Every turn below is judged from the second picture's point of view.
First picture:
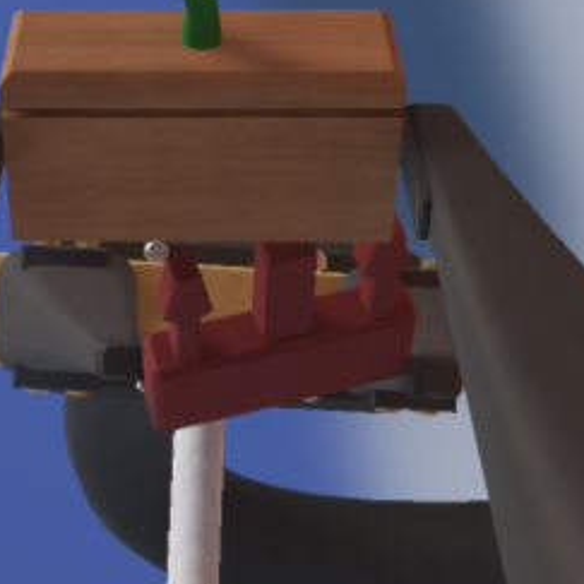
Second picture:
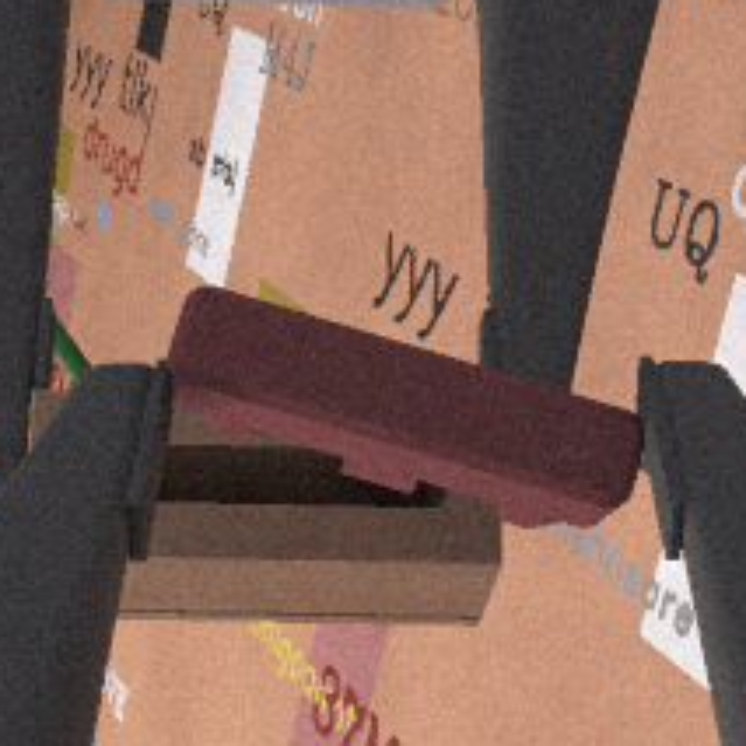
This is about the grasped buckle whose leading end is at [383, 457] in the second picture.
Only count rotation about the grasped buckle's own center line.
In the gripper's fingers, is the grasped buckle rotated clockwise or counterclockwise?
clockwise
